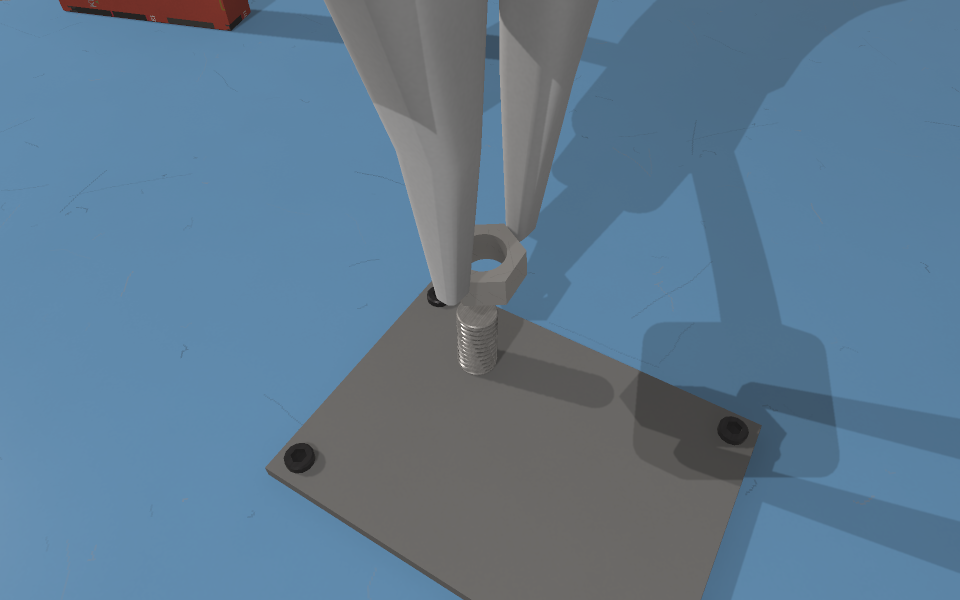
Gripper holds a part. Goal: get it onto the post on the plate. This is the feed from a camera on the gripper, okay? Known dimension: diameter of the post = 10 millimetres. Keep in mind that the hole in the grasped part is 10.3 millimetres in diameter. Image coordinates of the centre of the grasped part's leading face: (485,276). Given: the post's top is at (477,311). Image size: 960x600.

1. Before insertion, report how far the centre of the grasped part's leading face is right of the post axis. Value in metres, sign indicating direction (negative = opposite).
0.0018

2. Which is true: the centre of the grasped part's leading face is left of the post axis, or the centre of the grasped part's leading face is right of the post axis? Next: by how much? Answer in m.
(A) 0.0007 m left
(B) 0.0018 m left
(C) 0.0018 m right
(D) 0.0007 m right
C

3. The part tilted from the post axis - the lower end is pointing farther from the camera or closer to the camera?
Farther

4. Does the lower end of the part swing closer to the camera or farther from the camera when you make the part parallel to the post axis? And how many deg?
5.9° closer

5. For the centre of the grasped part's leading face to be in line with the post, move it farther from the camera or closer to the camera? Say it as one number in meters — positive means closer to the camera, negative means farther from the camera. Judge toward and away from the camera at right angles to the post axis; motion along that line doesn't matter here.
0.0026

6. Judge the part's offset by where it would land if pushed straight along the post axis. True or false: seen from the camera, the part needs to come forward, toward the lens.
True

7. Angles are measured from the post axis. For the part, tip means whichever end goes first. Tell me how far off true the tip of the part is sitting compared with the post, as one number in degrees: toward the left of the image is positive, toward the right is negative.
-4.1°

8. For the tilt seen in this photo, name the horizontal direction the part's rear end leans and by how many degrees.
Left, 4.1°

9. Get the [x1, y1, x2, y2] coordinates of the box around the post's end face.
[456, 296, 497, 327]

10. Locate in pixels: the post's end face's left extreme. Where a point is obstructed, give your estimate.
(456,311)

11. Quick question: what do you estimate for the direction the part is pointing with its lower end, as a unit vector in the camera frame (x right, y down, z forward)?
[0.07, 0.59, 0.80]

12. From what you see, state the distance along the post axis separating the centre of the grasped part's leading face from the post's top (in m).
0.0089

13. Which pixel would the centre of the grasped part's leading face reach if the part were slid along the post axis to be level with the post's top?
(485,303)

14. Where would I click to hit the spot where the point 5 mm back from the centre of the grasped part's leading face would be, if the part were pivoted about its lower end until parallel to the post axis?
(485,260)
